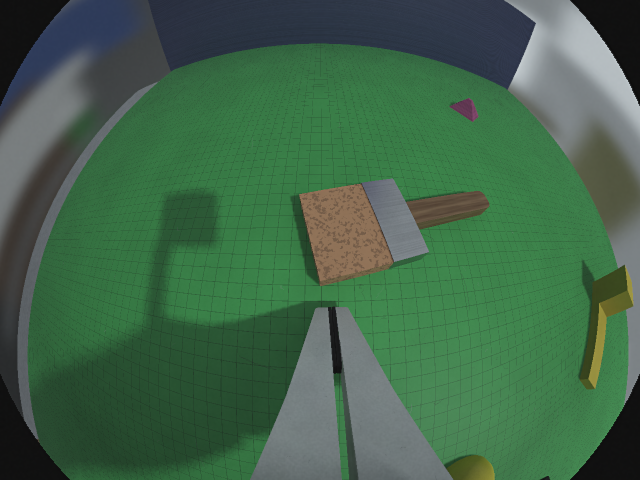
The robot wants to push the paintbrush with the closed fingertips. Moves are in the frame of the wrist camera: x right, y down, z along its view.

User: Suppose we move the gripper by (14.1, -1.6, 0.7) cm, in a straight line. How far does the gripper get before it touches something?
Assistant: All the way
